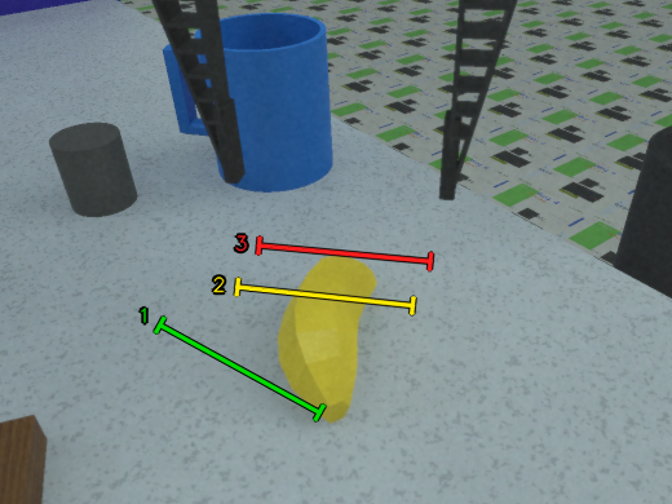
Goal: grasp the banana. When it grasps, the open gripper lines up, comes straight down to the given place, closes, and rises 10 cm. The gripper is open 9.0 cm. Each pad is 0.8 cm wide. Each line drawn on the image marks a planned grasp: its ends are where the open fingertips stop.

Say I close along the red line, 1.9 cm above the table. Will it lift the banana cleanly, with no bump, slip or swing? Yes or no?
No
